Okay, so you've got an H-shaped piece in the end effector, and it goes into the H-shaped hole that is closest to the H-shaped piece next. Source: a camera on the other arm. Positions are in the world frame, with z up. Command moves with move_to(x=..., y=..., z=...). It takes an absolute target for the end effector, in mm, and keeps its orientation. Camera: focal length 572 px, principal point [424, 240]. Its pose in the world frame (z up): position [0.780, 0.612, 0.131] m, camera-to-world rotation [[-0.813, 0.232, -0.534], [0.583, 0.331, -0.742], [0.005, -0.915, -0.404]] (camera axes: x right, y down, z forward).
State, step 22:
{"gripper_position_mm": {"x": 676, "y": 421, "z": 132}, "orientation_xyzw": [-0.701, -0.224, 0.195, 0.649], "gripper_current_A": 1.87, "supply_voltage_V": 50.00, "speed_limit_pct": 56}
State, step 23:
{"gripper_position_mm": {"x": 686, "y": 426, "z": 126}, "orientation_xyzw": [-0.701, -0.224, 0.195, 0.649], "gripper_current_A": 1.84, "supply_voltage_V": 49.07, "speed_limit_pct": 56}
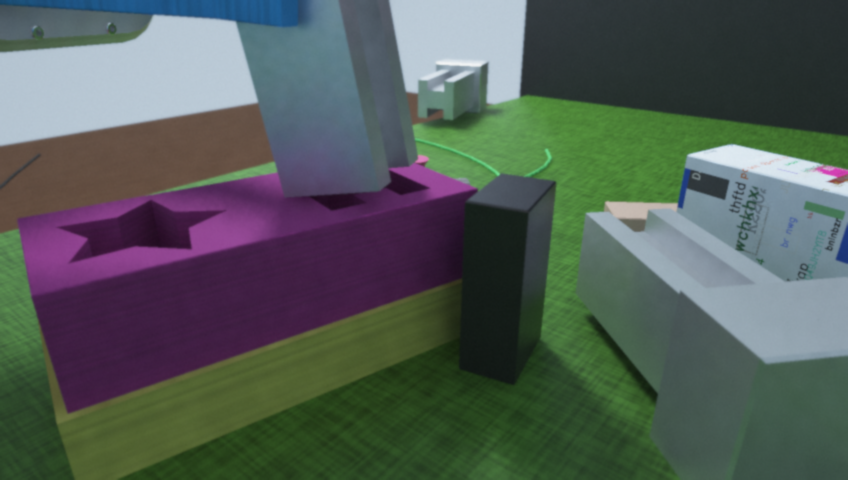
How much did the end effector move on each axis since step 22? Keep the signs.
{"x": 10, "y": 5, "z": -6}
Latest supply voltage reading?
49.07 V
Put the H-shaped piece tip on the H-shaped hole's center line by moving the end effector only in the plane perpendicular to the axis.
move_to(x=684, y=422, z=126)
